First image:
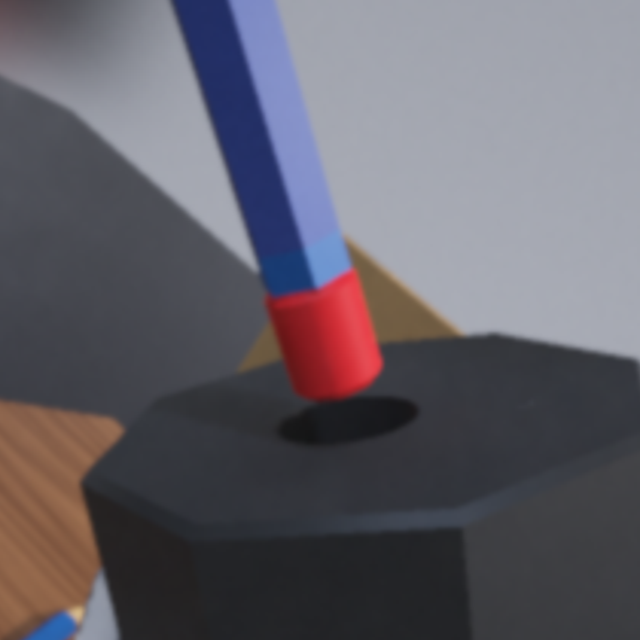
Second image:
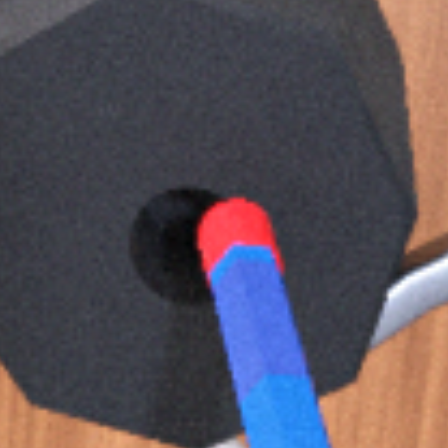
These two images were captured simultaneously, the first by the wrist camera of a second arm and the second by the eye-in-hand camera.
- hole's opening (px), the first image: (346, 419)
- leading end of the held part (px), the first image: (339, 384)
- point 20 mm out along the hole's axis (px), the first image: (324, 250)
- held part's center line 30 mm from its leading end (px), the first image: (254, 107)
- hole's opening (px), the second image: (190, 247)
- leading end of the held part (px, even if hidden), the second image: (234, 232)
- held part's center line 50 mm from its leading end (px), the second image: (286, 428)
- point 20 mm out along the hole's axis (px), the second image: (181, 309)
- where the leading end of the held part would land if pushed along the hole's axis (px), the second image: (236, 212)
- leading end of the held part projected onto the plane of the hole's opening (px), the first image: (347, 442)
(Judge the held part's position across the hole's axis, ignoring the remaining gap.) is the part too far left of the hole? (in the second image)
no
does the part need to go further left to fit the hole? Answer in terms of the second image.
yes
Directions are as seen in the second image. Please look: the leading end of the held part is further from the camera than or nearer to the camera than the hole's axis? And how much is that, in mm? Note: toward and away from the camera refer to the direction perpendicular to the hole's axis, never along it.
nearer, 6 mm
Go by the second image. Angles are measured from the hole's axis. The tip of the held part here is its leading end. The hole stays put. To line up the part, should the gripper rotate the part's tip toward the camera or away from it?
Rotate the tip 2° away from the camera.
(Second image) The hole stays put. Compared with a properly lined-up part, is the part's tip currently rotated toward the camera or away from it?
The tip is rotated 2° toward the camera.
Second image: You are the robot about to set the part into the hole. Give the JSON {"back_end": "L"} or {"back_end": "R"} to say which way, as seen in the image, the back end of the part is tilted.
{"back_end": "R"}
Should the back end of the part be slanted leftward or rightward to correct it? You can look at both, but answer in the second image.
It should be slanted leftward.
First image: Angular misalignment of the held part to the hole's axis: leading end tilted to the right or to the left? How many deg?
right, 9°
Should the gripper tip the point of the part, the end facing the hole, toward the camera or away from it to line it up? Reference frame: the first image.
Toward the camera
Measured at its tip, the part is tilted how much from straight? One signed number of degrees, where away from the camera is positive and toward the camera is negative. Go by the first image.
+5°
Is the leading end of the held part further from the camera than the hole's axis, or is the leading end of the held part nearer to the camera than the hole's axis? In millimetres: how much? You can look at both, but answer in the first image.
nearer, 9 mm
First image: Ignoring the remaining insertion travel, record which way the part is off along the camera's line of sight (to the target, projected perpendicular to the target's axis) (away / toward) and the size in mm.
Toward, 9 mm
